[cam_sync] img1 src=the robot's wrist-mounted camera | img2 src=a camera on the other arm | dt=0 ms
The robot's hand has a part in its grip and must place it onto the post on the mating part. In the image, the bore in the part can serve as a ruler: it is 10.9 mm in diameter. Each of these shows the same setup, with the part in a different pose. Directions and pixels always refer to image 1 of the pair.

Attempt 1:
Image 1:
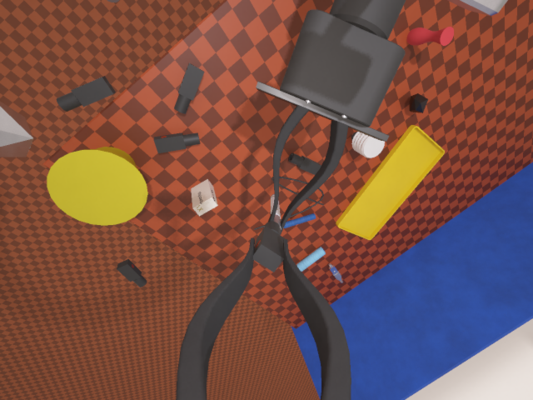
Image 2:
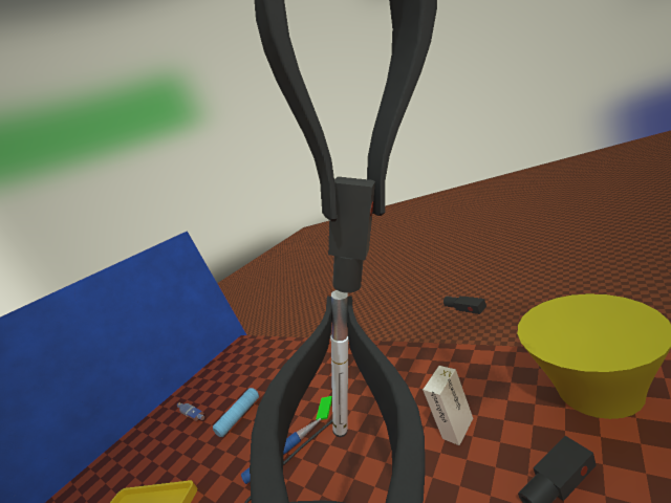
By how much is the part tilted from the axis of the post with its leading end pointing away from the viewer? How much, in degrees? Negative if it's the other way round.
0
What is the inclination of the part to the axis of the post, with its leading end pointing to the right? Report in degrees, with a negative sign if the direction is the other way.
+3
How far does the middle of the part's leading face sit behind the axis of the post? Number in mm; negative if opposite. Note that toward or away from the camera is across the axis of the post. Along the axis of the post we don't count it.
-2.3
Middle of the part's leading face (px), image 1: [272, 229]
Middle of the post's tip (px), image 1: [275, 228]
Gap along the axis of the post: 7.0 mm

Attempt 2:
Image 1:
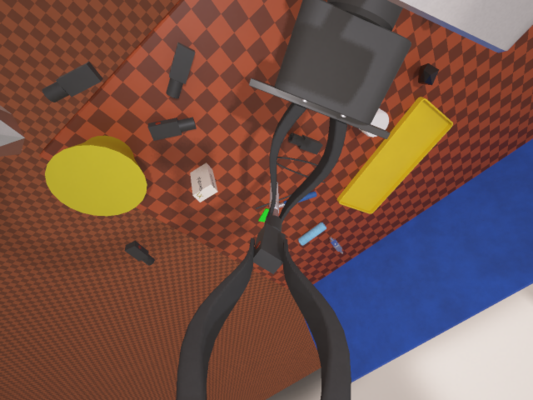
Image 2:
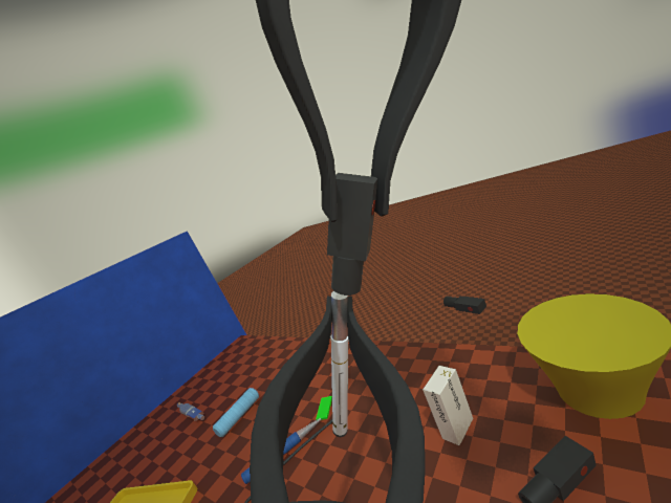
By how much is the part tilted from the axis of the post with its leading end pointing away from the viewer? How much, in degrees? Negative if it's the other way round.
0
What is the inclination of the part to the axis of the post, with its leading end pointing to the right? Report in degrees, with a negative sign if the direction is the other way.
+4
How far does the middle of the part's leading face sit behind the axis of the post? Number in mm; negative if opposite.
-9.5
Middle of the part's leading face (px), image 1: [273, 222]
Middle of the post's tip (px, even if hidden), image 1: [274, 226]
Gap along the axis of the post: 10.8 mm

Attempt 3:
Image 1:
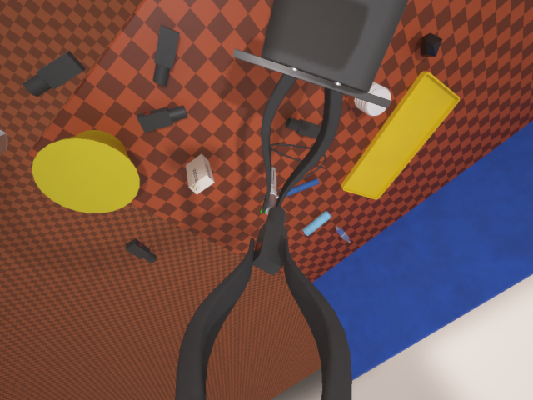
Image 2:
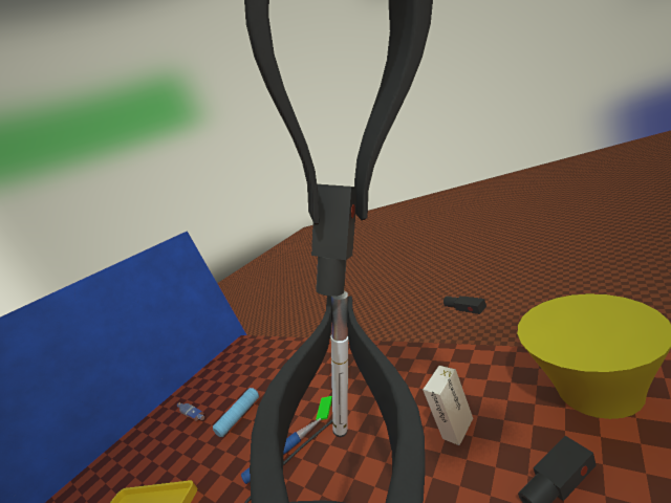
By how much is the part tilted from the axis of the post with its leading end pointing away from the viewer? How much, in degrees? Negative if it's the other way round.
-14
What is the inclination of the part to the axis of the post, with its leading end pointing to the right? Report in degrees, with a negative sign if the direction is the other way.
+8
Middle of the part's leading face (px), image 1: [277, 213]
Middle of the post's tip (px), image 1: [271, 211]
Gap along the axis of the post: 3.3 mm

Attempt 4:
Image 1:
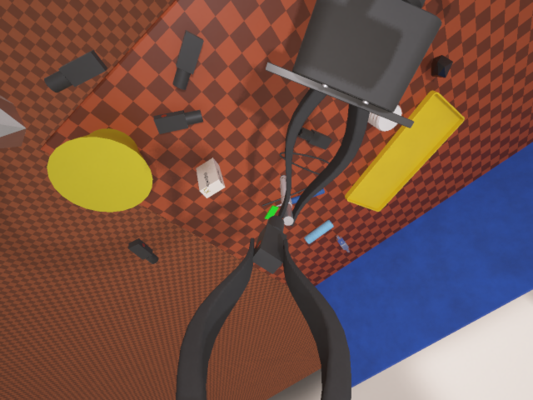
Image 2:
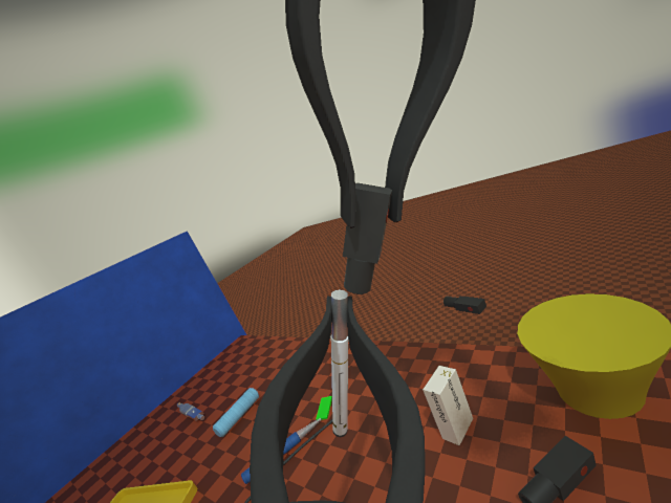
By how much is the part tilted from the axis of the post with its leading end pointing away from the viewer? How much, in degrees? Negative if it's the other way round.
+1
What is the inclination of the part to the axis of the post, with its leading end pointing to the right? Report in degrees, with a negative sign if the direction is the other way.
+7
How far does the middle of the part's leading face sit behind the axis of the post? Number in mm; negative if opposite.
+0.6
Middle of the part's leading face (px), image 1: [275, 223]
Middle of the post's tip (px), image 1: [288, 221]
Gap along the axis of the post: 1.7 mm
